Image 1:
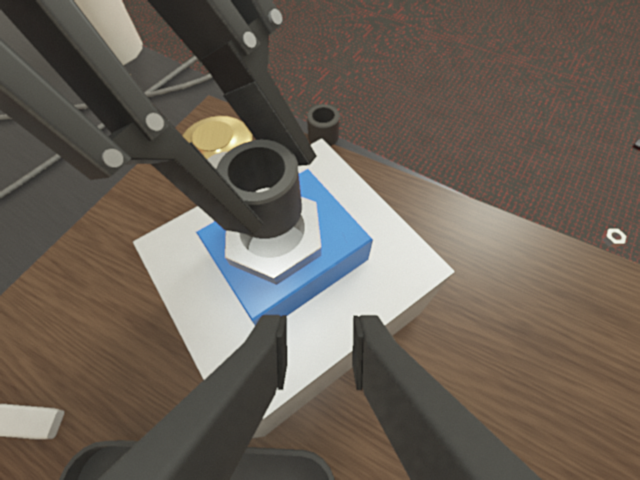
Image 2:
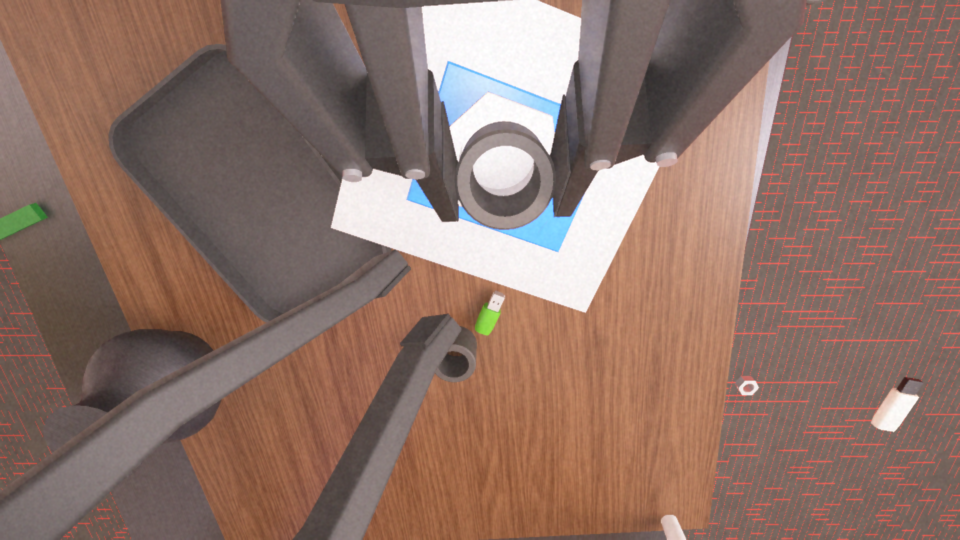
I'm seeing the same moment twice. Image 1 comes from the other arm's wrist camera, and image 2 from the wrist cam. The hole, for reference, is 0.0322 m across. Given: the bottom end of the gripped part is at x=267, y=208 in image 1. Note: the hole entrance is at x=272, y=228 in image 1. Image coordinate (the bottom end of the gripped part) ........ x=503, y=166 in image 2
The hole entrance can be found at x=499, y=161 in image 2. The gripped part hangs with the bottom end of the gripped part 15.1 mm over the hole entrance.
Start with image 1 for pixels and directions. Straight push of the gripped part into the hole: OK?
No. Shift the gripped part 1.4 mm nearer to the camera. Then slide it straight in.
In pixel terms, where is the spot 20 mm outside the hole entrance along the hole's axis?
x=265, y=204
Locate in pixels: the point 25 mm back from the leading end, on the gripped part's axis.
x=257, y=172
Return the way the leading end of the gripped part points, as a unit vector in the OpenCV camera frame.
[0.02, 0.47, 0.88]
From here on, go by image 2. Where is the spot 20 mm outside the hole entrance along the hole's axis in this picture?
x=500, y=171
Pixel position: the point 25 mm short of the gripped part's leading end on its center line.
x=504, y=181
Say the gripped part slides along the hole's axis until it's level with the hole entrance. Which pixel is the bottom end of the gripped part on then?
x=502, y=159
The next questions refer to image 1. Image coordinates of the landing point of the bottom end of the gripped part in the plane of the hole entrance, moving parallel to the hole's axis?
x=272, y=225
